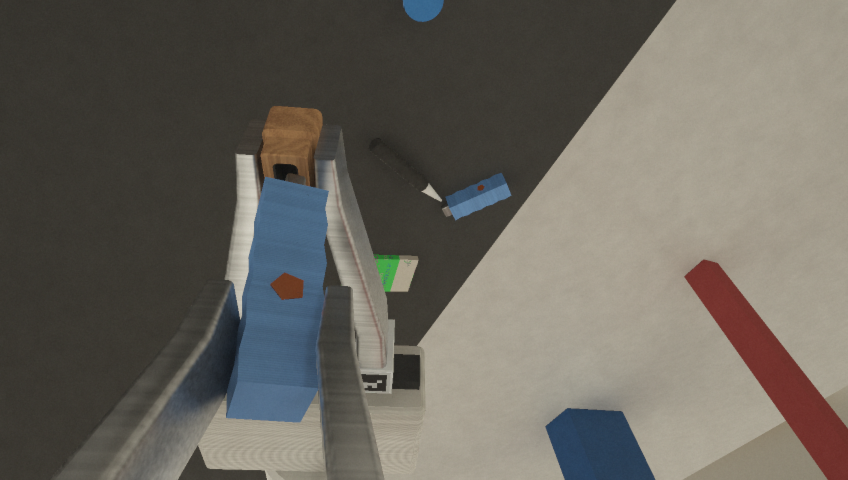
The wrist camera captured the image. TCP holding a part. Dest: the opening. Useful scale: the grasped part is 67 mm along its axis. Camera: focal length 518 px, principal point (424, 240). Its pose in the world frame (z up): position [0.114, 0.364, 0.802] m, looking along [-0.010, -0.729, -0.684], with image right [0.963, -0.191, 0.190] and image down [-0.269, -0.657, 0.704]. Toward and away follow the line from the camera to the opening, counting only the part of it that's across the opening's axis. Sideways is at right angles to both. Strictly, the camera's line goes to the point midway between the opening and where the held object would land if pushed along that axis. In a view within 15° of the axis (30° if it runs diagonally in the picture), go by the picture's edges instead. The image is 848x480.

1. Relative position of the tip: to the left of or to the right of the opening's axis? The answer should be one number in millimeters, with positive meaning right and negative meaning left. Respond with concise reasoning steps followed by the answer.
Tip at (292, 189), opening at (287, 182)
Gap along the axis ≈ 3.8 mm
Pushed straight in, it lands at (294, 181)
Its miss has a component of 6.6 px right
Scale that way ≈ 3.4 px/mm
Offset = 6.6 / 3.4 = 1.9 mm
Answer: 1.9
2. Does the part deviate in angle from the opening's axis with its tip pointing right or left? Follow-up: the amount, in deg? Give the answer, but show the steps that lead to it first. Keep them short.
Tip at (292, 189)
50 mm back along its center line: (278, 333)
If it were straight, that would be at (257, 333)
The difference has a component of 20.3 px right
At about 4.39 px/mm, that's 20.3 / 4.39 = 4.6 mm
Its back end leans asin(4.6 / 50) = 5° that way, so its tip points left
Answer: Left, 5 degrees
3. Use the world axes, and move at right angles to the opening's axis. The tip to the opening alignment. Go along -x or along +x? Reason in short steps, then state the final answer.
Move right ≈ -1.9 mm, along [0.84, -0.53, 0.16]
Move to the far side ≈ 1.4 mm, along [-0.52, -0.85, -0.10]
x: -1.9 × 0.84 + 1.4 × -0.52 = -2.3 mm
Answer: -x
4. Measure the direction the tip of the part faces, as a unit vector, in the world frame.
[0.10, 0.03, -1.00]
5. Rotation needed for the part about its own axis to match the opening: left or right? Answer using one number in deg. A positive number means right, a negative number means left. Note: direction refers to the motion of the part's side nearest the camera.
-17
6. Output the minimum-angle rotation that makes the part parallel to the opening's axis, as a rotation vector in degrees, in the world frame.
[-1, -5, 0]
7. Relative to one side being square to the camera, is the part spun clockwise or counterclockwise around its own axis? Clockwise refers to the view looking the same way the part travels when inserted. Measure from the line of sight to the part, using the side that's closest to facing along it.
Clockwise
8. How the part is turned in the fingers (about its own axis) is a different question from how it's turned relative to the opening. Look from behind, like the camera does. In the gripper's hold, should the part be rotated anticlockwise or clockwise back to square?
It should be rotated anticlockwise by 17 degrees.
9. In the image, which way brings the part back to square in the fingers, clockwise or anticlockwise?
anticlockwise
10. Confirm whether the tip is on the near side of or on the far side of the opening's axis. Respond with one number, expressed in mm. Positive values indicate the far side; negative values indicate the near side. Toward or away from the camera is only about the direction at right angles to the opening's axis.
-1.4
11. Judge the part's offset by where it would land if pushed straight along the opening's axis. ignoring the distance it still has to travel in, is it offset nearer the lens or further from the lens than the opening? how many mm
nearer the lens, 1.4 mm
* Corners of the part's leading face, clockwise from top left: (287, 172), (306, 176), (296, 205), (279, 202)
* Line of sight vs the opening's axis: 44 degrees
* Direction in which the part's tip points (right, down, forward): [-0.10, -0.74, 0.66]
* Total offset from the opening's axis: 2.4 mm
